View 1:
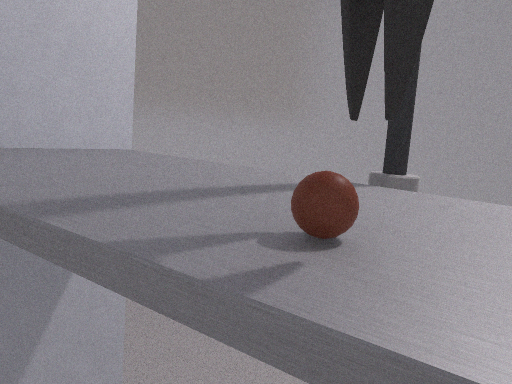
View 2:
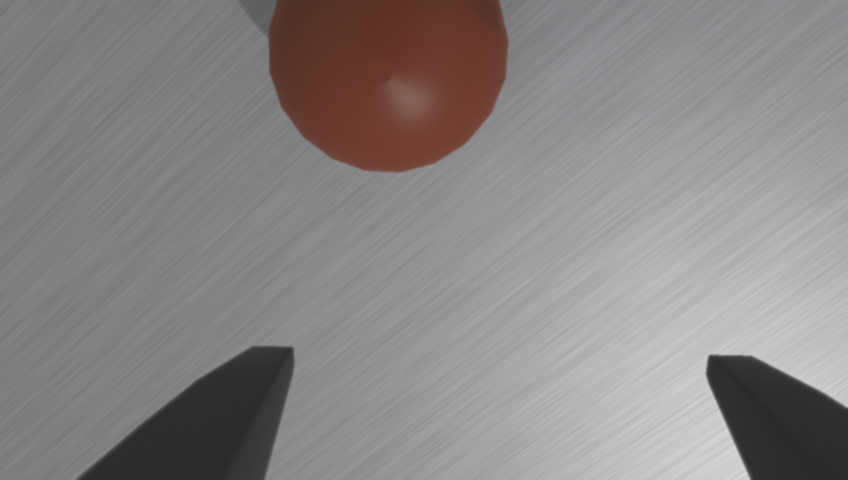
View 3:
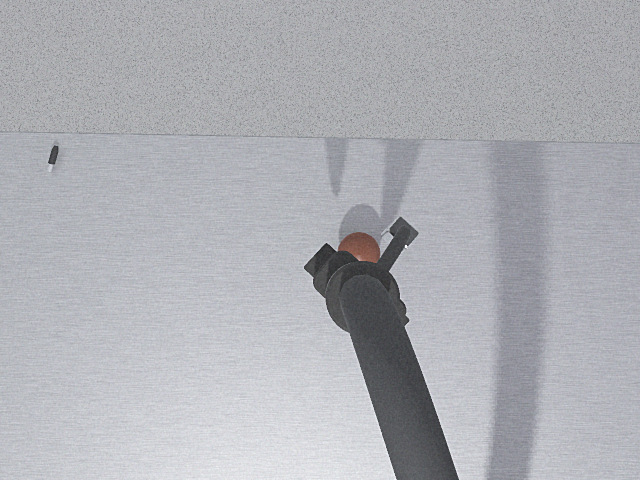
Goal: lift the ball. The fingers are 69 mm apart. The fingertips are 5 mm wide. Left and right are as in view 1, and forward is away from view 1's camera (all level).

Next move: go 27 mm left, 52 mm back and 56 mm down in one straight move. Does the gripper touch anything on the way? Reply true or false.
true
